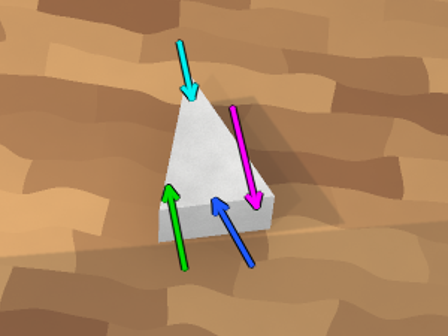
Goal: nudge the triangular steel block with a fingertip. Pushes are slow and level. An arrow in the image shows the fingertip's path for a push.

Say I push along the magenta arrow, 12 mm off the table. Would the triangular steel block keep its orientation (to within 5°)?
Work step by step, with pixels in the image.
The push goes from (232, 107) to (256, 206).
In the image, it goes mostly down.
The center of mass is at (205, 174).
The push's line passes right of the center of mass.
Pushing down, right of the center of mass, turns it clockwise.
Answer: No.
